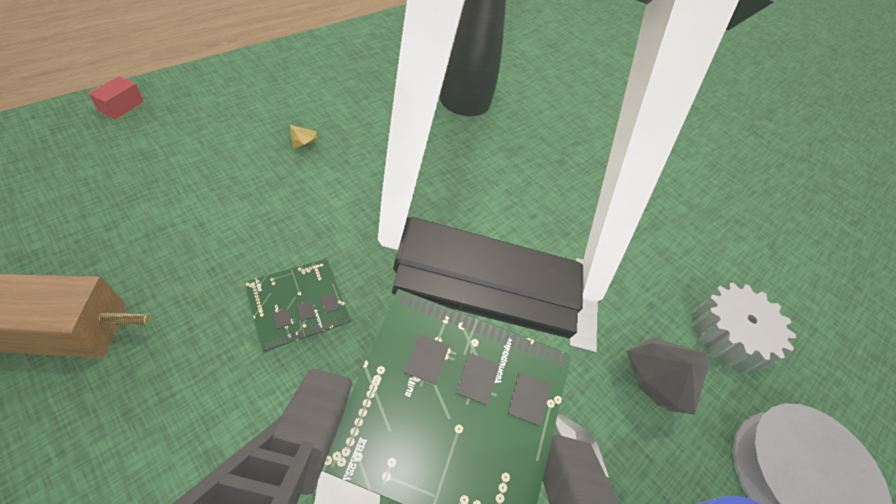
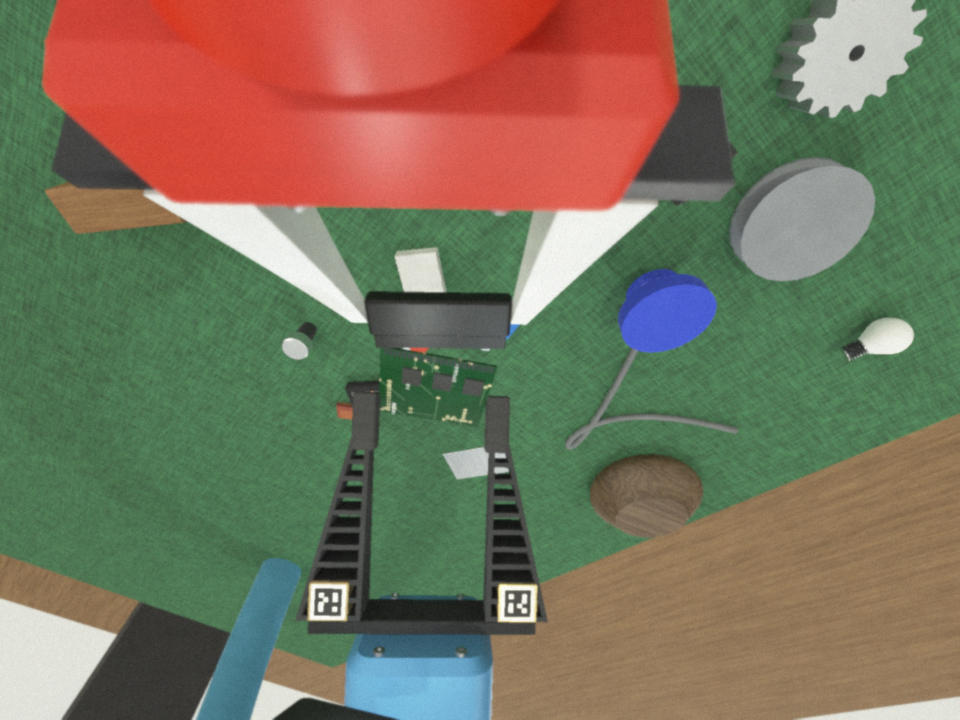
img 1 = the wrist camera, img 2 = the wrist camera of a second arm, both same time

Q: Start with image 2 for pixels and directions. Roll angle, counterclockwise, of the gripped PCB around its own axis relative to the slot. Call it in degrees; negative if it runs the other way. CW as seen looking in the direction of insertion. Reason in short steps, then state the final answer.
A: Across its leading end, its midline runs from (381, 346) to (496, 366)
Matched to the slot, that would run from (380, 349) to (496, 363)
So it's rolled about 4° counterclockwise
=> 4
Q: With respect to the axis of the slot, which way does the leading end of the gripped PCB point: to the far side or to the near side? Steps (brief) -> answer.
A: Leading end at (439, 356)
30 mm back along its center line: (432, 397)
If it were straight, that would be at (441, 404)
The difference has a component of 6.4 px to the far side
At about 1.53 px/mm, that's 6.4 / 1.53 = 4.2 mm
Its back end leans asin(4.2 / 30) = 8° that way, so its leading end points to the near side
=> Near side
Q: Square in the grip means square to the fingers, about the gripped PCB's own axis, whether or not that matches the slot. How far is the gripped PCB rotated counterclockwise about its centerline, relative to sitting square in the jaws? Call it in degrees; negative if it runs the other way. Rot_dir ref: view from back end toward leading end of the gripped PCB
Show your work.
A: Across its leading end, its midline runs from (381, 346) to (496, 366)
Square in the fingers, that would run from (380, 349) to (496, 362)
So it's rolled about 5° counterclockwise
=> 5
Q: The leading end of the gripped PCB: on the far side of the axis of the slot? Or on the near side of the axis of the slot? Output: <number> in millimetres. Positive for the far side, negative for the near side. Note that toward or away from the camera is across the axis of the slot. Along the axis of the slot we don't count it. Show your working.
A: Image 2: leading end at (439, 356), slot at (441, 344)
Image 1: leading end at (483, 322), slot at (484, 312)
Let g be the gap along the axis, d the offset away from image 2's camera, and s the offset to the right in image 2
s ≈ -0.9 mm
In image 2 it looks 5.1 mm out along the axis: 0.78 g - 0.63 d = 5.1
In image 1 it looks 2.5 mm out along the axis: 0.89 g + 0.43 d + 0.14 s = 2.5
Solving: g = 4.3 mm, d = -2.8 mm
=> -2.8
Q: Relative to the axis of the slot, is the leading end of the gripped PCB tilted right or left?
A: Right
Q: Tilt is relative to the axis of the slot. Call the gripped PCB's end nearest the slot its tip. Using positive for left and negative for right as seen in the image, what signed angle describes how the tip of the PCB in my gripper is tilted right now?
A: -8°
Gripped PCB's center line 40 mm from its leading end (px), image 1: (432, 474)
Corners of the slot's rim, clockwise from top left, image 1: (399, 289), (569, 332), (566, 335), (398, 292)
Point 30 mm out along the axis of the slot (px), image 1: (469, 420)
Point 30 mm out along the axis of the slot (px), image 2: (443, 393)
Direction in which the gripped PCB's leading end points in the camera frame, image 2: [0.18, -0.65, -0.74]
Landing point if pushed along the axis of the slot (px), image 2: (439, 348)
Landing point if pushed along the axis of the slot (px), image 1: (485, 308)
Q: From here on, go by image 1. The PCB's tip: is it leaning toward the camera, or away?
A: toward
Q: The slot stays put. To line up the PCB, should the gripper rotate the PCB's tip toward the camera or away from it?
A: Rotate the tip 5° away from the camera.
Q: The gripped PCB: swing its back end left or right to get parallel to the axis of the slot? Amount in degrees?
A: Right, 10°
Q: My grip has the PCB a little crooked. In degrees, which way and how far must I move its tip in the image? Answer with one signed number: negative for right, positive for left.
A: 10°
